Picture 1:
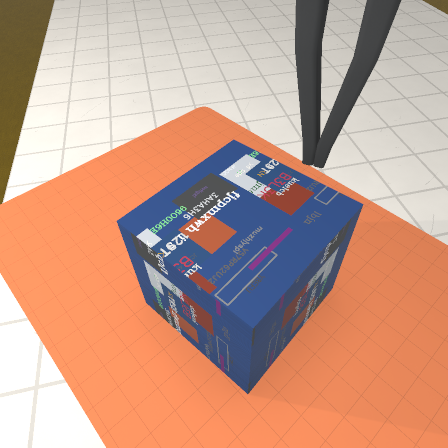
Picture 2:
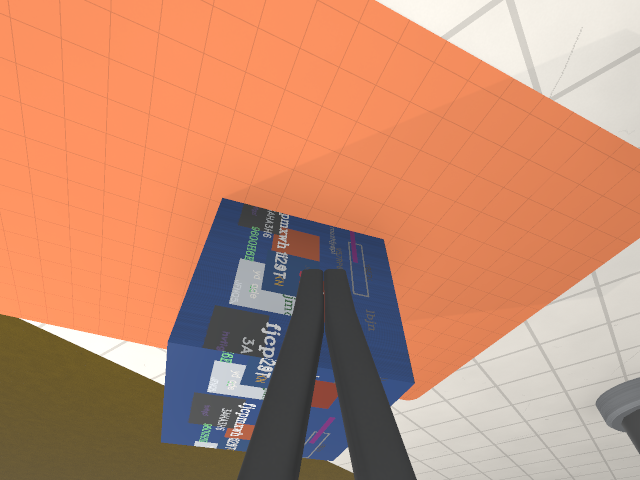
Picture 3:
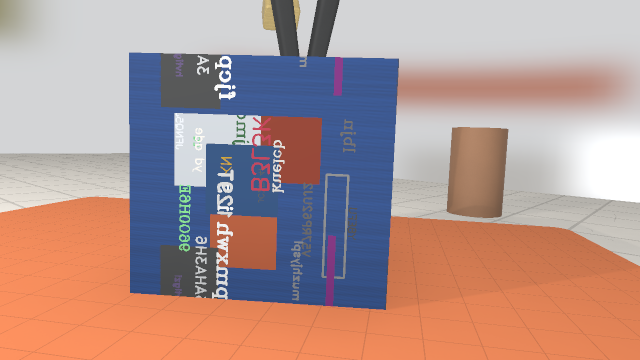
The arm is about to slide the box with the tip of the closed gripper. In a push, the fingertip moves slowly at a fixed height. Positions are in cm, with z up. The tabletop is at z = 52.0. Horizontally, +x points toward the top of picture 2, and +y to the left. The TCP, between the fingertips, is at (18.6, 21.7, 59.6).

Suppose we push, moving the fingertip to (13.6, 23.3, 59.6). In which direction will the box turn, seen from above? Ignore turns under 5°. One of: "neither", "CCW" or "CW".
neither
